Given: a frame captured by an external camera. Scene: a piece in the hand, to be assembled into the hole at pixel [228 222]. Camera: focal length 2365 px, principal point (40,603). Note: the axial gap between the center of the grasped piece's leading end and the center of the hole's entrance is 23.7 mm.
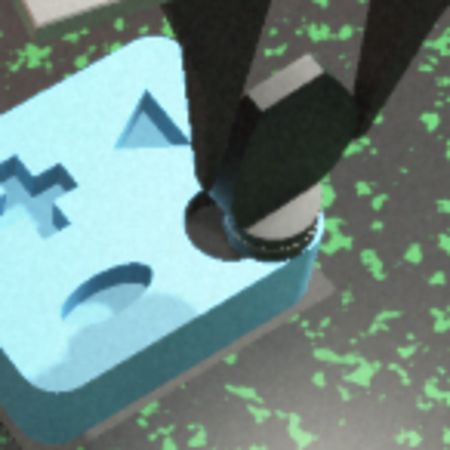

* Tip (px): (270,223)
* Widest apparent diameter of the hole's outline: 92 px
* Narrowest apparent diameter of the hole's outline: 78 px
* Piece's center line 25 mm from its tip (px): (276,168)
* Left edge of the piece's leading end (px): (226,215)
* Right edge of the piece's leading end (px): (314,231)
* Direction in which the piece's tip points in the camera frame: [0.04, 0.34, 0.94]
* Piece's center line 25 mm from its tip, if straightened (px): (285,163)
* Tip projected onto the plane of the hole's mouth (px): (257,276)
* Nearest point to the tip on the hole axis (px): (240,167)
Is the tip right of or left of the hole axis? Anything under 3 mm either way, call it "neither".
Right
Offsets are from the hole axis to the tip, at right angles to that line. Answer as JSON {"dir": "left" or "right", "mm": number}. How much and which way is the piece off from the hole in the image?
{"dir": "right", "mm": 9.8}
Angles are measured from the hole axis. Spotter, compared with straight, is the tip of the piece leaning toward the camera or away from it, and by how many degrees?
Away from the camera, 4°
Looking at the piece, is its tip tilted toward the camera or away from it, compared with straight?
away
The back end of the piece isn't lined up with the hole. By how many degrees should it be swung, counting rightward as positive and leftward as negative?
+4°
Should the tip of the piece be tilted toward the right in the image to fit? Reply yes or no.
no
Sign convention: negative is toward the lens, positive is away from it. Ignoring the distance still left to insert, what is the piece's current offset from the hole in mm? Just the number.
-13.2
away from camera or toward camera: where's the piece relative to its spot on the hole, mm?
toward camera, 13.2 mm
